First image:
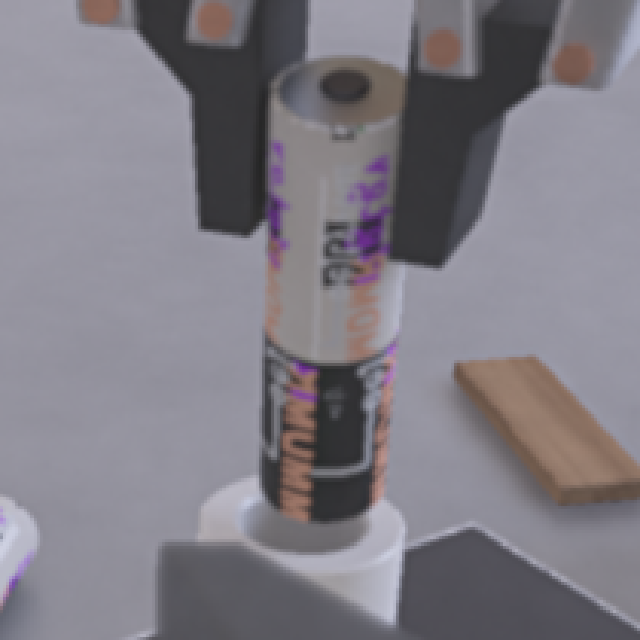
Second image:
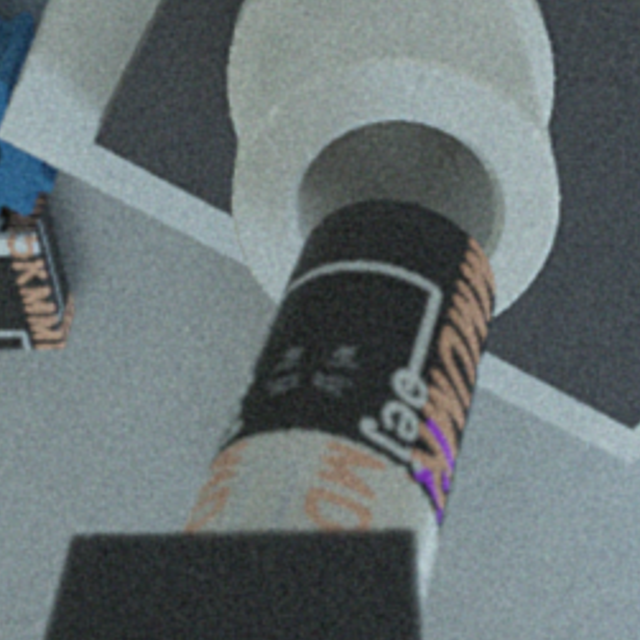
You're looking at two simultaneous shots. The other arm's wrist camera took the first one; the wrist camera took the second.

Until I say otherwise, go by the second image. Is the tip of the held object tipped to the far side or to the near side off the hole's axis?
near side
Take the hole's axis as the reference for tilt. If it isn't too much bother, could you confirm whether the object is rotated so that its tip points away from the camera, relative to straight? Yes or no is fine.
No
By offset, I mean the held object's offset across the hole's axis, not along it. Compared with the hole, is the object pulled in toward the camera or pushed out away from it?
Pushed out
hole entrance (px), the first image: (302, 520)
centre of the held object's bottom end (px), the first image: (321, 483)
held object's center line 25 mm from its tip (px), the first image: (329, 347)
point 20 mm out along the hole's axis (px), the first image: (312, 399)
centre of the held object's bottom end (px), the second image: (397, 284)
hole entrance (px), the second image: (396, 218)
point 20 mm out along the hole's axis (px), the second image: (401, 353)
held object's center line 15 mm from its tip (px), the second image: (361, 393)
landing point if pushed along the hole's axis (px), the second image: (396, 241)
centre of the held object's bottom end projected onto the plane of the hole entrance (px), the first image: (318, 523)
